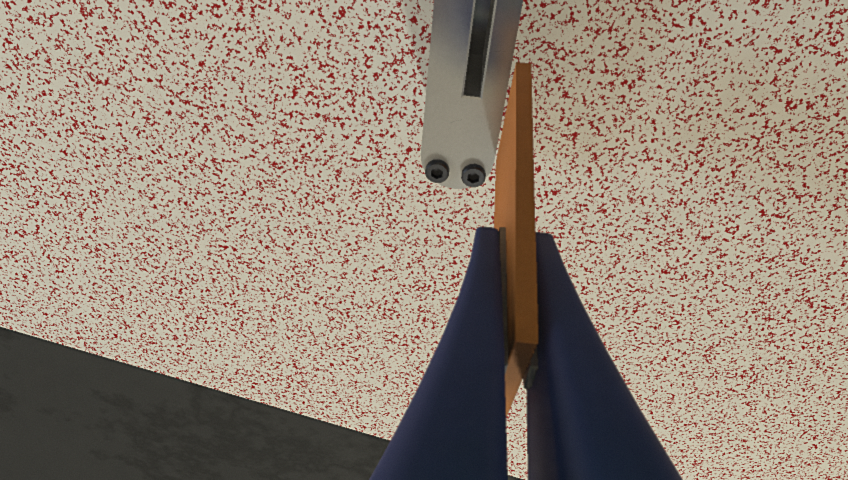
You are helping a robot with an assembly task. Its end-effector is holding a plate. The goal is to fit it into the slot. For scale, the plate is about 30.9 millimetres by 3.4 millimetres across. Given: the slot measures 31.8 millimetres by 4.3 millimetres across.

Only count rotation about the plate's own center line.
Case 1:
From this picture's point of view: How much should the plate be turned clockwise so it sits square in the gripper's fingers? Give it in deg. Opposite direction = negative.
0
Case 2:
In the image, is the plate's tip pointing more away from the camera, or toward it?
away
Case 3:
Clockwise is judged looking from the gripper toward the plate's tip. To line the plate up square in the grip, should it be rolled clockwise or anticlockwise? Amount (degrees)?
0°
